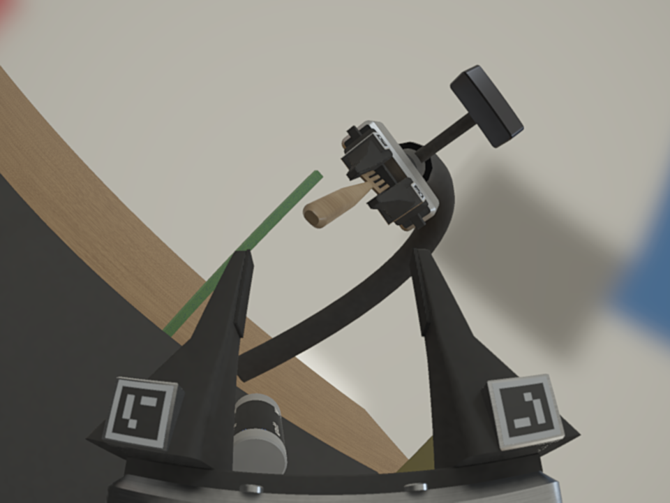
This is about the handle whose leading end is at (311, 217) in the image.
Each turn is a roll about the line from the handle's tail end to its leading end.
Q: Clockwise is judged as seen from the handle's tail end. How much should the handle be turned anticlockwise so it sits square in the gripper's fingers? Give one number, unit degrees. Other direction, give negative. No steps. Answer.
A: 10
